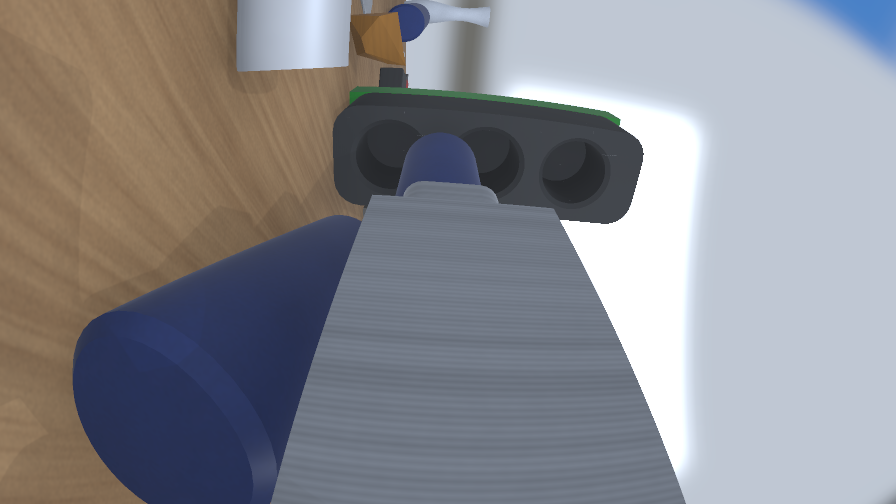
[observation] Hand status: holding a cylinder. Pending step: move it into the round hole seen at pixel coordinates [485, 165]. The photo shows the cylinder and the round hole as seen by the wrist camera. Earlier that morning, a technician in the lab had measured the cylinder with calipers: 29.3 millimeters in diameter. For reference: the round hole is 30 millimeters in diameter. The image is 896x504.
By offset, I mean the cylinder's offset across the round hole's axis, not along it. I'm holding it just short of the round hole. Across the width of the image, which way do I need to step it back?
To the right.
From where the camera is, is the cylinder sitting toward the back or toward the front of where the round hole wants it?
front
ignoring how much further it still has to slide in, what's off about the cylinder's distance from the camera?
it's too close
